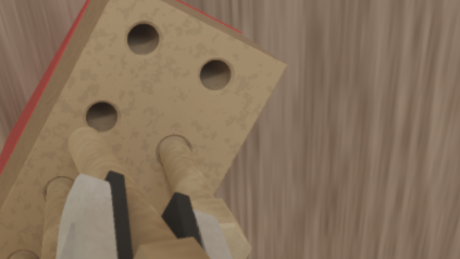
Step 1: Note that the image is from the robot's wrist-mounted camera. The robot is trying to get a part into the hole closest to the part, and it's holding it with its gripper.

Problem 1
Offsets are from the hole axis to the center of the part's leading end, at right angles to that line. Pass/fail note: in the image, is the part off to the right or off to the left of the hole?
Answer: Off to the left

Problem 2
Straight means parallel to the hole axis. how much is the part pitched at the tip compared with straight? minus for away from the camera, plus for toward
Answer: -8°

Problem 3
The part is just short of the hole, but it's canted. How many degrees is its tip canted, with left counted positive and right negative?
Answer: +8°

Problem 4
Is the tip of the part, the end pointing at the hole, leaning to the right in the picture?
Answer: No
